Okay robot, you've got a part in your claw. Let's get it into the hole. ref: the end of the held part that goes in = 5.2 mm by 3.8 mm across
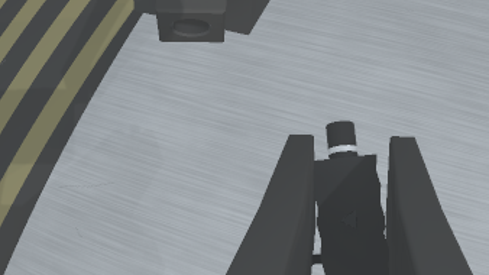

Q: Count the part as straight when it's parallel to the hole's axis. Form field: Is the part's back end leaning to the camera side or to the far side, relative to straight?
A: The back end leans 3° to the far side.
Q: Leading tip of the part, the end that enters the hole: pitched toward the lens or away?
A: Toward the lens
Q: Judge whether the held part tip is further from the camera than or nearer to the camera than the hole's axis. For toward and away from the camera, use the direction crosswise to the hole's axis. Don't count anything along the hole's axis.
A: further
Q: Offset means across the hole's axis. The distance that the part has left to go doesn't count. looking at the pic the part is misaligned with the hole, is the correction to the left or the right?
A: to the left
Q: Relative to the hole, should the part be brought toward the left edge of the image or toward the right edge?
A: It should be brought toward the left edge.
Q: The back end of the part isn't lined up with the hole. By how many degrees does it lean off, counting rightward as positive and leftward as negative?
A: +2°
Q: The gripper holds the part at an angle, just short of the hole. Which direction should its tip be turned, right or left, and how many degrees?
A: Right, 2 degrees
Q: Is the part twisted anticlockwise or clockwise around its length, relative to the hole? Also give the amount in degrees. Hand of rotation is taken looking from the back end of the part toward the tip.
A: 13° anticlockwise
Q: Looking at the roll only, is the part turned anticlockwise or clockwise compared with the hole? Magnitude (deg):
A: 13° anticlockwise
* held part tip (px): (339, 124)
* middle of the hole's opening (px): (190, 28)
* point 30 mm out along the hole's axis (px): (183, 230)
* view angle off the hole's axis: 57°
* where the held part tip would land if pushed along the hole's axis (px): (337, 95)
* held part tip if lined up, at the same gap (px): (188, 62)
